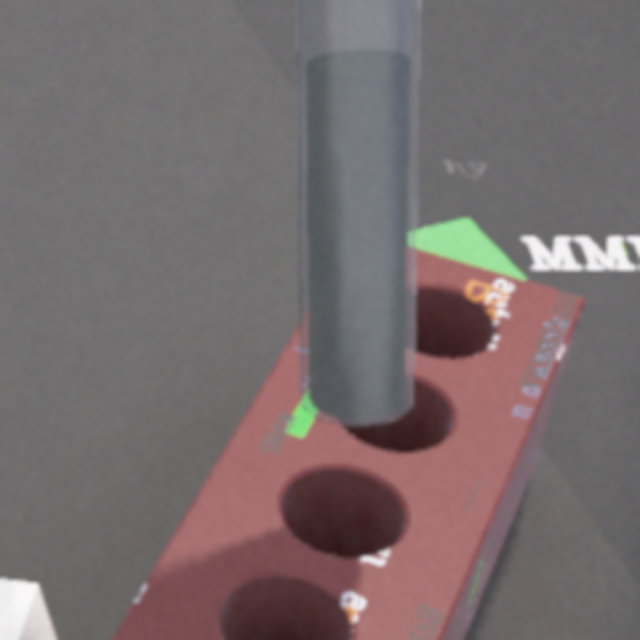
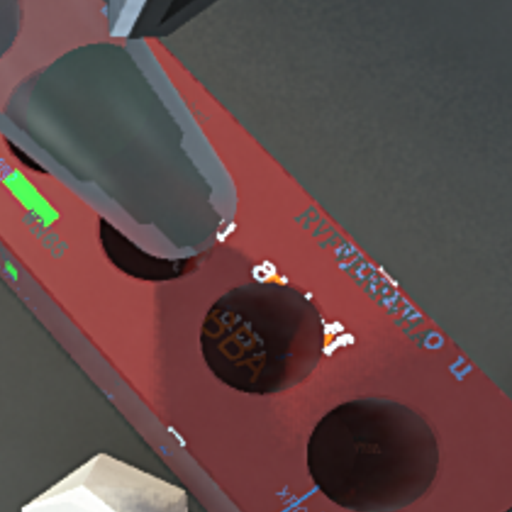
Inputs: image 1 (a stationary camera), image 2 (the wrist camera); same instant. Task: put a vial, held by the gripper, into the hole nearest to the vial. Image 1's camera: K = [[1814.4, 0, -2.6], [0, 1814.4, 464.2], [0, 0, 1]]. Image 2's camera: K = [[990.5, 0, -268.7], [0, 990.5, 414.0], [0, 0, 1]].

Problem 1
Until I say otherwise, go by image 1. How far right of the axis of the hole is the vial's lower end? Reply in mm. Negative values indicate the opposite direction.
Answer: -1.7

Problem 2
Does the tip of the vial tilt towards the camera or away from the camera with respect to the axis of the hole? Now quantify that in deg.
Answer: Towards, 17°

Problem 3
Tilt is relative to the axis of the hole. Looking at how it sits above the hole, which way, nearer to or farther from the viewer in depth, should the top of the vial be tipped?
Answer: Toward the viewer

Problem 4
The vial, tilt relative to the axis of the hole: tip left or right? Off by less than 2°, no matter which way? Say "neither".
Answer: Right

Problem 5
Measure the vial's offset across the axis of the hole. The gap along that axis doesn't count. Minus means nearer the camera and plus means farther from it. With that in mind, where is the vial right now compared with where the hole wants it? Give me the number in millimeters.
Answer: -1.4 mm

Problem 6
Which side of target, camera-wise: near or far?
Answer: Near.
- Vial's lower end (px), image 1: [356, 406]
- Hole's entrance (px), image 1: [343, 509]
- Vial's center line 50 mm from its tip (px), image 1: [357, 129]
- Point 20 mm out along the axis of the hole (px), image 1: [360, 432]
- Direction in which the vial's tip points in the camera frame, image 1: [0.08, 0.90, 0.43]
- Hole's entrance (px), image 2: [158, 225]
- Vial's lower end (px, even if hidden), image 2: [179, 207]
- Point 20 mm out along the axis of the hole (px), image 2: [173, 204]
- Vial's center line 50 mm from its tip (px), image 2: [109, 128]
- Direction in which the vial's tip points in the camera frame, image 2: [0.57, 0.06, 0.82]
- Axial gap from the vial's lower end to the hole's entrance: 27.0 mm
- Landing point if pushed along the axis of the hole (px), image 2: [158, 235]
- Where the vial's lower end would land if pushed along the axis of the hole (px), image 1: [333, 512]

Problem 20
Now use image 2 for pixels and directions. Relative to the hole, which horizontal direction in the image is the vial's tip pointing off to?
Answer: Right

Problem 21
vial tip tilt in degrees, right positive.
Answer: 20
